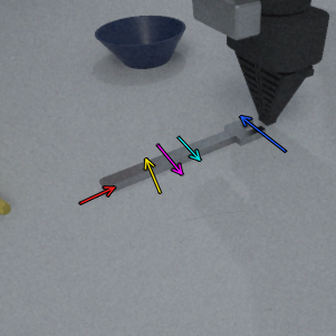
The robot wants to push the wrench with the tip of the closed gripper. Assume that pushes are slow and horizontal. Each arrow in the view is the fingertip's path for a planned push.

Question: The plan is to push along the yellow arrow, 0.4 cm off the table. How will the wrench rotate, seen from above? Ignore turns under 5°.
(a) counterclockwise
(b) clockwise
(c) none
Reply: b
